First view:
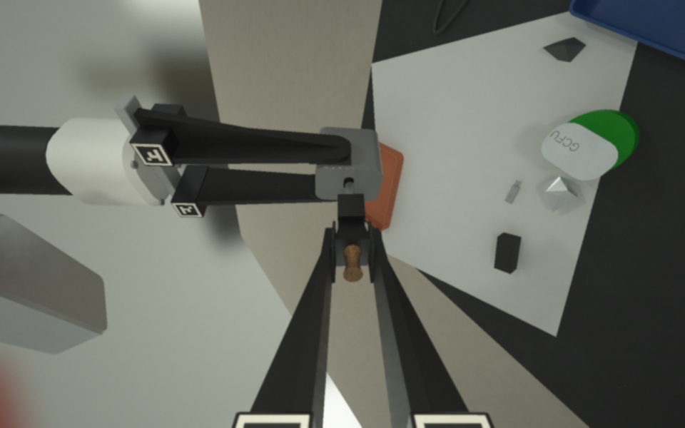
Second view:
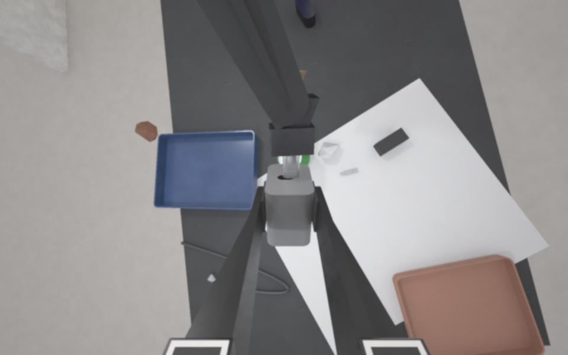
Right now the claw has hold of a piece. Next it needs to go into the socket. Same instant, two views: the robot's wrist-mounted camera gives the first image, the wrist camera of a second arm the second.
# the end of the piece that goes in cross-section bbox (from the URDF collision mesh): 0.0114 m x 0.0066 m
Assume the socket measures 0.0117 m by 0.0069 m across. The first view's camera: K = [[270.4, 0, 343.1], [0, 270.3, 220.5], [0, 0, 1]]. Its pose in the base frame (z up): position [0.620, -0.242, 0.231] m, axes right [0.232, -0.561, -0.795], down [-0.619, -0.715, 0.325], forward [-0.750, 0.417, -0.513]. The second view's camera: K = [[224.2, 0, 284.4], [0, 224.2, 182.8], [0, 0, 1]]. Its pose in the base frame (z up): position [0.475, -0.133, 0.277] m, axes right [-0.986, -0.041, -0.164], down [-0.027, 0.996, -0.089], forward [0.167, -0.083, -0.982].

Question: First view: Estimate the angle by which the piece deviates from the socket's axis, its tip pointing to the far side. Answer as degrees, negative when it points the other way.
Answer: 1

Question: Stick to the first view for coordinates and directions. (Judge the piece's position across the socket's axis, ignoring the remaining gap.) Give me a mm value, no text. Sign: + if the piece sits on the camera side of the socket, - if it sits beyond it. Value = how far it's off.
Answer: -4.0

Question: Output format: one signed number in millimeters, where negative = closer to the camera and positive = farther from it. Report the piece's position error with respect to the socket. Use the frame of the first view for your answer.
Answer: 4.0

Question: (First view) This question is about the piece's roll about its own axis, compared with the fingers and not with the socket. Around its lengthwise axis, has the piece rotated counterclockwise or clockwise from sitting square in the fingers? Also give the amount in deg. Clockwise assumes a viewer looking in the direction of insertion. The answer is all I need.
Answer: 0°
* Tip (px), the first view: (349, 187)
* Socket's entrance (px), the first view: (348, 183)
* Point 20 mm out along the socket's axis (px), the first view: (349, 206)
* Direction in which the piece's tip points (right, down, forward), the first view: [-0.01, -0.80, 0.60]
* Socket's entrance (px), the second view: (285, 177)
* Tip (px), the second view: (291, 176)
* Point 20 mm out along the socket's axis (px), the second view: (285, 149)
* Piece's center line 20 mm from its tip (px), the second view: (291, 148)
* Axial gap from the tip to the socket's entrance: 0.3 mm
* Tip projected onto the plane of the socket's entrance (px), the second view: (291, 176)
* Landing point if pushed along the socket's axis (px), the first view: (349, 187)

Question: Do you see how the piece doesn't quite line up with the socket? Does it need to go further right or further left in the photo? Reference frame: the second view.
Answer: It needs to go further left.

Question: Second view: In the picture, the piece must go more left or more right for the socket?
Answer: More left

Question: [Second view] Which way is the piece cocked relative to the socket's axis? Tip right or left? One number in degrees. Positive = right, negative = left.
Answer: 1
